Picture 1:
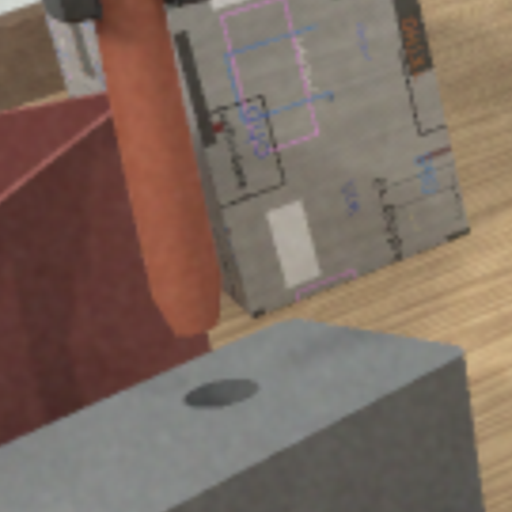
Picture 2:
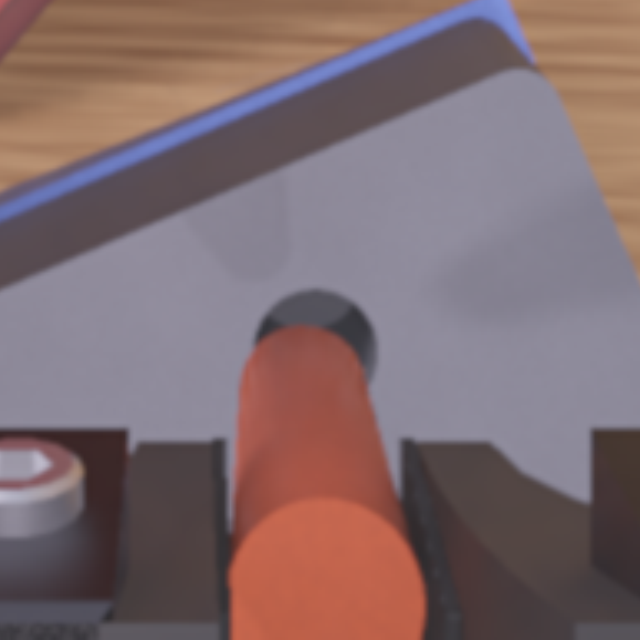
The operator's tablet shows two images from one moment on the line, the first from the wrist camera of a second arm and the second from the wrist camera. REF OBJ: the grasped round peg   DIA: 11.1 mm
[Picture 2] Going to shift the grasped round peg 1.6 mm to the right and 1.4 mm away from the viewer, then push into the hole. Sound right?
No. Swing the grasped round peg's rear end 8.7° away from the viewer, pivoting on its tip. Then make that move, and guide it straight in.
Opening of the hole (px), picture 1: (221, 393)
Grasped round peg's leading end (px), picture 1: (197, 330)
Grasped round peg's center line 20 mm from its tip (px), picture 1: (168, 203)
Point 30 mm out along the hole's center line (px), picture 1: (187, 206)
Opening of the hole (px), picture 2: (315, 352)
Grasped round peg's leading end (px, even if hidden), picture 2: (301, 377)
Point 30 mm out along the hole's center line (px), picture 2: (330, 476)
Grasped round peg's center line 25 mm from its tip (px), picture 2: (307, 438)
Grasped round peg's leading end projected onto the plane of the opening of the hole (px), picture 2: (297, 339)
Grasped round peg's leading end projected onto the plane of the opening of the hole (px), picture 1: (209, 393)
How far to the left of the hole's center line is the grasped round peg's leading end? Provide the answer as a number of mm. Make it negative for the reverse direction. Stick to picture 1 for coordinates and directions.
1.9
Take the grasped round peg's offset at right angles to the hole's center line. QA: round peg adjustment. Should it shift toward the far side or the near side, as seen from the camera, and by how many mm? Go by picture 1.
Near side, 0.8 mm
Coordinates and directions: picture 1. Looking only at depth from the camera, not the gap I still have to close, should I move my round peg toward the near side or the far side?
Toward the near side.
